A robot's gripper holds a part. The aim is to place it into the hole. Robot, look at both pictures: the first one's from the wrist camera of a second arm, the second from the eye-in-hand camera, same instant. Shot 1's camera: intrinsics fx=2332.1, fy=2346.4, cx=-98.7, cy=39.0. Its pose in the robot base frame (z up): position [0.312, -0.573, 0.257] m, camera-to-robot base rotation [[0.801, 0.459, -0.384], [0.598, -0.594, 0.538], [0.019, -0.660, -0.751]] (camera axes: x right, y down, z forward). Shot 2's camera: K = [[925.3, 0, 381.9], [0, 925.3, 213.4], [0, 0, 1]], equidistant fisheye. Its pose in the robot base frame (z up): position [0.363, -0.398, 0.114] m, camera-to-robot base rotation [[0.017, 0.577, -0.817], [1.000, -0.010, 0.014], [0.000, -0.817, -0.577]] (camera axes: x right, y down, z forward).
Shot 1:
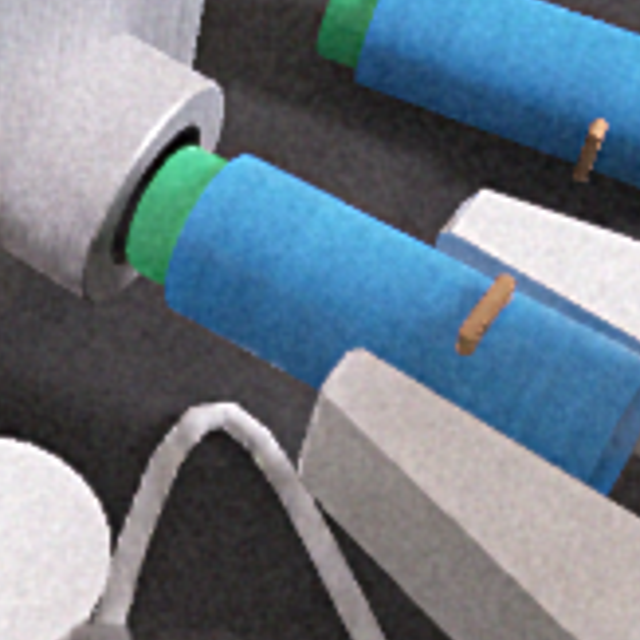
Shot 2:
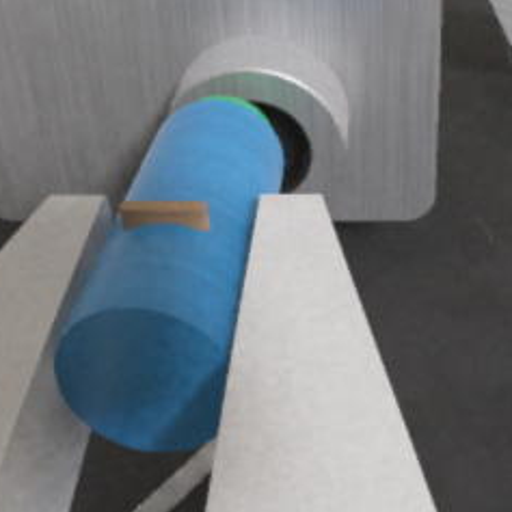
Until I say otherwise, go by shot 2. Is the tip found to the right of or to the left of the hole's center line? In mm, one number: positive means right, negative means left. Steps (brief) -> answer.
Tip at (224, 141), hole at (252, 153)
Gap along the axis ≈ 2.9 mm
Pushed straight in, it lands at (227, 131)
Its miss has a component of 29.7 px left
Scale that way ≈ 6.3 px/mm
Offset = 29.7 / 6.3 = 4.7 mm
Answer: -4.7
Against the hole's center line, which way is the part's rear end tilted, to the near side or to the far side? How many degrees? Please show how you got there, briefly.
If it were straight, the part would be seen about 32° from end-on
It's seen about 27° from end-on
Its rear end leans 32 - 27 = 5° to the near side, so its tip points to the far side
Answer: 5° to the near side
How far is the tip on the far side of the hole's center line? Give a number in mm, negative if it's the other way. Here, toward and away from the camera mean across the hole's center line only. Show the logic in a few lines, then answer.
Shot 2: tip at (224, 141), hole at (252, 153)
Shot 1: tip at (163, 206), hole at (156, 195)
Let g be the gap along the axis, d the offset away from shot 2's camera, and s the offset to the right in shot 2
s ≈ -4.7 mm
In shot 2 it looks -0.9 mm out along the axis: 0.54 g + 0.84 d + 0.03 s = -0.9
In shot 1 it looks 1.4 mm out along the axis: 0.96 g + 0.17 d + 0.22 s = 1.4
Solving: g = 3.0 mm, d = -2.9 mm
Answer: -2.9
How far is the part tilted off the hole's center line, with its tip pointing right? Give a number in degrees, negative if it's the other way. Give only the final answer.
1
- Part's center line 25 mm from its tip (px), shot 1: (351, 307)
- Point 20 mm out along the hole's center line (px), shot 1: (300, 281)
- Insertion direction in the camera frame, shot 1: [-0.79, -0.47, 0.39]
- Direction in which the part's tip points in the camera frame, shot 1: [-0.79, -0.41, 0.46]
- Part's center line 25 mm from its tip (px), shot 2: (196, 224)
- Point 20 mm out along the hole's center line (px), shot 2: (236, 227)
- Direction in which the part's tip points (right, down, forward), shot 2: [0.00, -0.51, 0.86]
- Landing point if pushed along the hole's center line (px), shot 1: (142, 194)
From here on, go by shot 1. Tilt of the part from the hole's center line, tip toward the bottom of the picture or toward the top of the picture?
Down
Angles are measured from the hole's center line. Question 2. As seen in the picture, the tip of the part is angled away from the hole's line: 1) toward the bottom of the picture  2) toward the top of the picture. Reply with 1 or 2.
1
